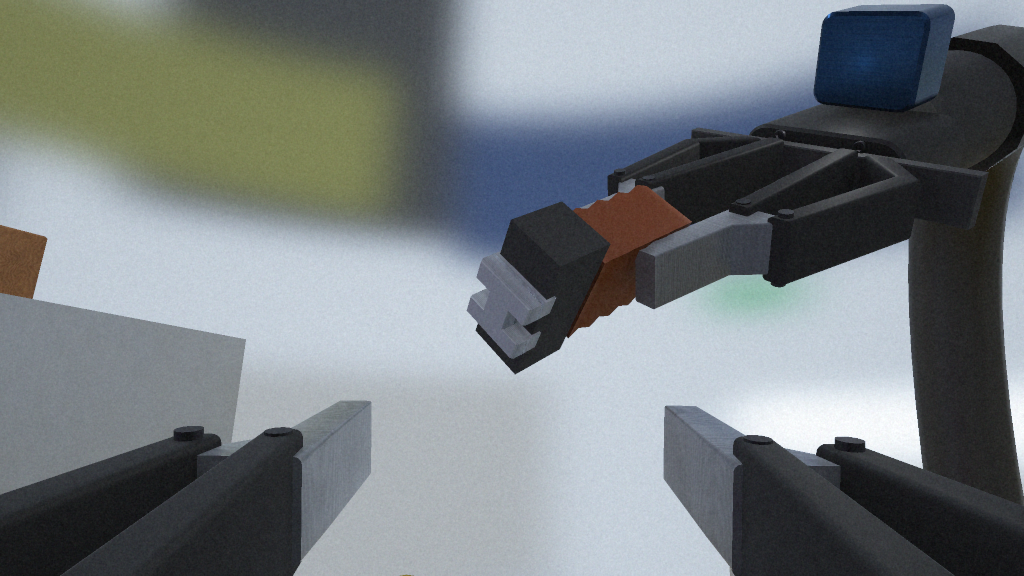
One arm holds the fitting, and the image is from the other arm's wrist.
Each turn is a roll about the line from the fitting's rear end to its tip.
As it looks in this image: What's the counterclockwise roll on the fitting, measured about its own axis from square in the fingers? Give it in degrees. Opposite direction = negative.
-26
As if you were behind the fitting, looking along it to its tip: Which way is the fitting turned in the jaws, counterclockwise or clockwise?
counterclockwise
